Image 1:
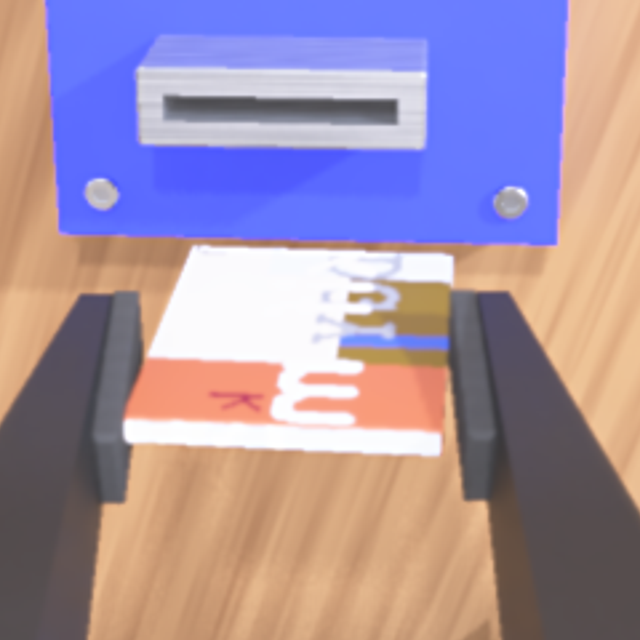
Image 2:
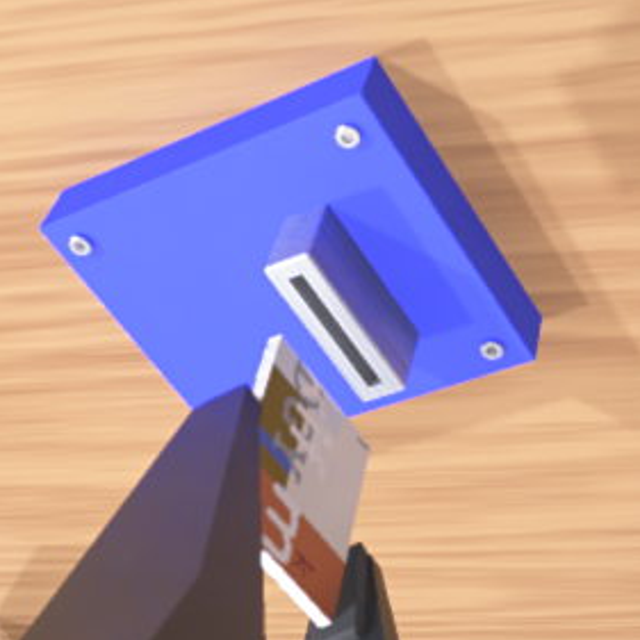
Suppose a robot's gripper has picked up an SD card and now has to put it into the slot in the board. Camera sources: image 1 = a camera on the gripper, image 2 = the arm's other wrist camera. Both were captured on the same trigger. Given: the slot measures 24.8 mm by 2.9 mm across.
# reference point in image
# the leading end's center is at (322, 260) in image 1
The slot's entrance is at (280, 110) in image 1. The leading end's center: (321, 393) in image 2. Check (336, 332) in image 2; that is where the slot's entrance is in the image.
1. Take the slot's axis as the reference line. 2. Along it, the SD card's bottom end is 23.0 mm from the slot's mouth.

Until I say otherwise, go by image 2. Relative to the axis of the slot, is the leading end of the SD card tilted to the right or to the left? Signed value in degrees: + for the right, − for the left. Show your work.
Leading end at (321, 393)
30 mm back along its center line: (277, 557)
If it were straight, that would be at (268, 555)
The difference has a component of 9.6 px to the right
At about 7.89 px/mm, that's 9.6 / 7.89 = 1.2 mm
Its rear end leans asin(1.2 / 30) = 2° that way, so its leading end points to the left
=> -2

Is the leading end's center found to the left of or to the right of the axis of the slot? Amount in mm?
Right, 0.8 mm

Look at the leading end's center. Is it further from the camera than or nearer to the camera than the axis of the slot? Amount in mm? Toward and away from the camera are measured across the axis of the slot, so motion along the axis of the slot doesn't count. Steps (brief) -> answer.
Image 2: leading end at (321, 393), slot at (336, 332)
Image 1: leading end at (322, 260), slot at (280, 110)
Let g be the gap along the axis, d the offset away from image 2's camera, and s the offset to the right in image 2
s ≈ 0.8 mm
In image 2 it looks 9.0 mm out along the axis: 0.69 g + 0.73 d = 9.0
In image 1 it looks 7.9 mm across the axis (right is positive): -0.88 d - 0.48 s = 7.9
Solving: g = 23.0 mm, d = -9.4 mm
=> Nearer, 9.4 mm
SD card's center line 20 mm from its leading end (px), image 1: (299, 362)
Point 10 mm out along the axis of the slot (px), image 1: (270, 140)
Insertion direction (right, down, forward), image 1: [0.07, -0.33, 0.94]
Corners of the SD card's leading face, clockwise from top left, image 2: (269, 338), (281, 333), (371, 445), (359, 449)
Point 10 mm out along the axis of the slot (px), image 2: (322, 374)
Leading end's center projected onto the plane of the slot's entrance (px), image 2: (354, 292)
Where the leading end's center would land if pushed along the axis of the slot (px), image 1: (337, 177)

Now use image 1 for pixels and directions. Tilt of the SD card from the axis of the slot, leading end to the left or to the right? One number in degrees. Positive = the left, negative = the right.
-1
